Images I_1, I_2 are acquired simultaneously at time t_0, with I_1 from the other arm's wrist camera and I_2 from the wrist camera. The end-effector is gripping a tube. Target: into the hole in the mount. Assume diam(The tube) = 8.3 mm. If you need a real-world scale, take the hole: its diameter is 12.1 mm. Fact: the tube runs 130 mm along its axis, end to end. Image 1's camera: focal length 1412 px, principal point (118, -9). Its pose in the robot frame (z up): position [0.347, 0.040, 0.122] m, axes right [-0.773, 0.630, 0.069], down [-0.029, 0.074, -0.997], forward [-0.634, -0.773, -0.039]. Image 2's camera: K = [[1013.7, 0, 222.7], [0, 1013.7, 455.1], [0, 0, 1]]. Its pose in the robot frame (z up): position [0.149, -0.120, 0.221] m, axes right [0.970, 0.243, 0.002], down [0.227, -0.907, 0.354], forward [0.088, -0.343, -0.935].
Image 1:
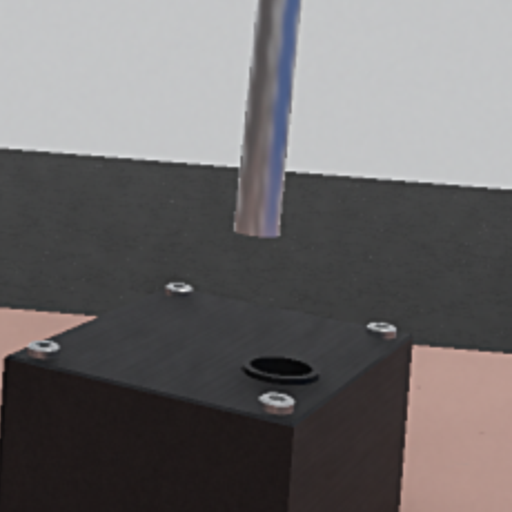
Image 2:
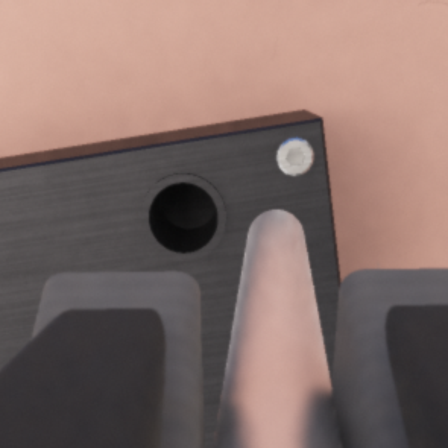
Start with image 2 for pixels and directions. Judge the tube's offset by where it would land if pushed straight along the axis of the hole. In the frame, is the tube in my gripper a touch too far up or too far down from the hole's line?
up

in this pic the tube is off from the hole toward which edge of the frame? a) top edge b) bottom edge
a

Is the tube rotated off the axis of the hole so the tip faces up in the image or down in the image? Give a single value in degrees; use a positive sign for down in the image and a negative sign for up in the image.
0

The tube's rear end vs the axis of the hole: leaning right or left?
Left

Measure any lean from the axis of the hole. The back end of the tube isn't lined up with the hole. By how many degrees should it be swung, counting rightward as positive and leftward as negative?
+3°
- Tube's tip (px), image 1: (256, 232)
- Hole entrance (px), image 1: (281, 366)
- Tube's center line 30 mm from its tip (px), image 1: (272, 69)
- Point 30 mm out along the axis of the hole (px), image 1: (292, 211)
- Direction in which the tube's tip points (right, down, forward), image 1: [-0.10, 1.00, 0.00]
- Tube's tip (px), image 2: (275, 238)
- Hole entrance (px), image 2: (183, 218)
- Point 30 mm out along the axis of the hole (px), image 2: (176, 246)
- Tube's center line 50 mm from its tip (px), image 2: (276, 314)
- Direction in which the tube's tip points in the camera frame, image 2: [0.05, -0.35, 0.93]
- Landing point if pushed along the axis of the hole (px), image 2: (267, 213)
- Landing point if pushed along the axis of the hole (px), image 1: (245, 383)

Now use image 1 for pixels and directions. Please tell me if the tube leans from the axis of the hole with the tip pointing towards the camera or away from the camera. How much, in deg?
Towards, 2°

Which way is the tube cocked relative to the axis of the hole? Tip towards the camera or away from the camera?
Towards
